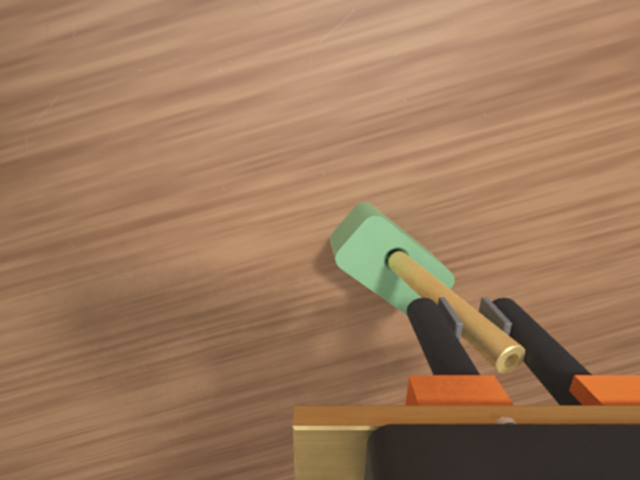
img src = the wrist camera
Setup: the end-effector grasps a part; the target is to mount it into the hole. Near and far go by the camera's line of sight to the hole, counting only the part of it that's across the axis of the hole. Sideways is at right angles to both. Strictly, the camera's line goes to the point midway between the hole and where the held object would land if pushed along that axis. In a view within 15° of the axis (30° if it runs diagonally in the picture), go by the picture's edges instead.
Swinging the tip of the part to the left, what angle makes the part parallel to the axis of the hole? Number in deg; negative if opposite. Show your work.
Tip at (397, 261)
50 mm back along its center line: (458, 313)
If it were straight, that would be at (437, 315)
The difference has a component of 18.4 px to the right
At about 2.58 px/mm, that's 18.4 / 2.58 = 7.1 mm
Its back end leans asin(7.1 / 50) = 8° that way, so its tip points to the left
=> -8
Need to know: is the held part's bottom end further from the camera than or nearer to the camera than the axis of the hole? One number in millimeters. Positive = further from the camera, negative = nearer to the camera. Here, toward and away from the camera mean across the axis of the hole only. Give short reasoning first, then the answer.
Tip at (397, 261), hole at (396, 259)
Gap along the axis ≈ 2.2 mm
Pushed straight in, it lands at (396, 259)
Its miss has a component of 0.2 px further from the camera
Scale that way ≈ 1.6 px/mm
Offset = 0.2 / 1.6 = 0.1 mm
=> 0.1
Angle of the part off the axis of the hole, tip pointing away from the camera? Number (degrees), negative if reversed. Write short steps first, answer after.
If it were straight, the part would be seen about 31° from end-on
It's seen about 38° from end-on
Its back end leans 38 - 31 = 7° further from the camera, so its tip points nearer to the camera
=> -7
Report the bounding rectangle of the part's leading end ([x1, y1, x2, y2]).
[388, 251, 407, 270]
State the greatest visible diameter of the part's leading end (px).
21 px
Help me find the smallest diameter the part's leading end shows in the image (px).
17 px
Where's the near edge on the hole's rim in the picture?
(390, 251)
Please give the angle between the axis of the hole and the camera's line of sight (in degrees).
31°
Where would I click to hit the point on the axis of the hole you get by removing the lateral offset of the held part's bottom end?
(397, 260)
